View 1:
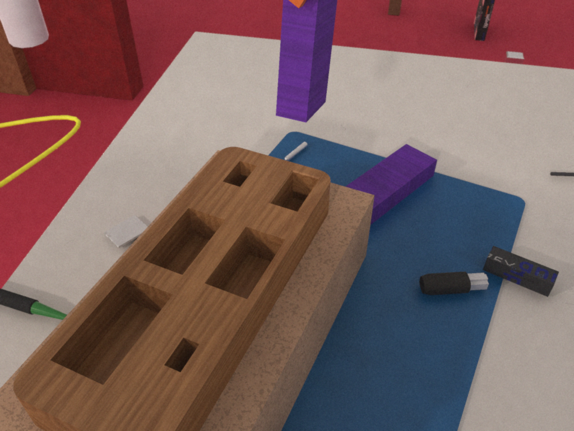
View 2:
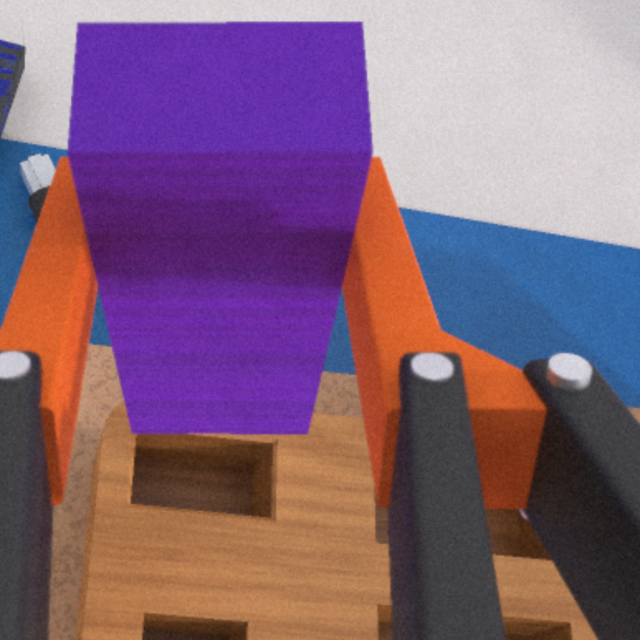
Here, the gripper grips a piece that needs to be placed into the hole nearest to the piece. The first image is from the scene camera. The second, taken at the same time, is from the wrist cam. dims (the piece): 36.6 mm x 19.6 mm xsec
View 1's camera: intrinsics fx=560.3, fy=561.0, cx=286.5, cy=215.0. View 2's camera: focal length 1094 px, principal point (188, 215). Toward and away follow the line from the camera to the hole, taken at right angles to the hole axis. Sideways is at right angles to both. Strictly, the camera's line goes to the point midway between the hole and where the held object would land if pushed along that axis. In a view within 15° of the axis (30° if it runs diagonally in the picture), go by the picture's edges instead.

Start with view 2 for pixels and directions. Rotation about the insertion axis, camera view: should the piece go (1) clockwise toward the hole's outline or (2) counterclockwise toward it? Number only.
1
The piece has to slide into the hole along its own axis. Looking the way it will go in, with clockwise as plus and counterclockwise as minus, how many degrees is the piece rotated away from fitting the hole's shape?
-2.7°
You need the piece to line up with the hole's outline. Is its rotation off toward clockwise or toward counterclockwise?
It's off toward counterclockwise.
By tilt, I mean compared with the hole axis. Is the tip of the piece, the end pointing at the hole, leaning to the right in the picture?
Yes
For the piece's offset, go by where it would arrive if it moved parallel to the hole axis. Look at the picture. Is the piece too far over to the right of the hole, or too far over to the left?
left
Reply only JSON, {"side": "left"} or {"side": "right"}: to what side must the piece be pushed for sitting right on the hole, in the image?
{"side": "right"}
